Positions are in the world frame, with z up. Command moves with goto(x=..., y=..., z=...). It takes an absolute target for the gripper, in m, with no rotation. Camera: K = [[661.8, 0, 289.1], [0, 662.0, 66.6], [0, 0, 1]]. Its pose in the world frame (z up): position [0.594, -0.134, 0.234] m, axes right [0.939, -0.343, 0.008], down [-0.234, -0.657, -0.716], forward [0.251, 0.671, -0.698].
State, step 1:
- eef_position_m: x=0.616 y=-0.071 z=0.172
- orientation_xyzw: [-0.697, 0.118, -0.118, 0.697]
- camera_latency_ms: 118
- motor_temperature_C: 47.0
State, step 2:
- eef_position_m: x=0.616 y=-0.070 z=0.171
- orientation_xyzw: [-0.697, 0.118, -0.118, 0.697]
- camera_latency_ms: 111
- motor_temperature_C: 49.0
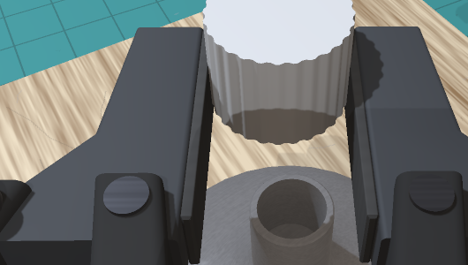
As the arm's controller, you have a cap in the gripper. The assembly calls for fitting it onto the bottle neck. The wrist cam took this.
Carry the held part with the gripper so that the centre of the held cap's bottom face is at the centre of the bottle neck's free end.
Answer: goto(x=0.618, y=-0.071, z=0.143)
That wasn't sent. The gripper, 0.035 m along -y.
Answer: goto(x=0.616, y=-0.105, z=0.171)
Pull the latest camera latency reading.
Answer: 111 ms
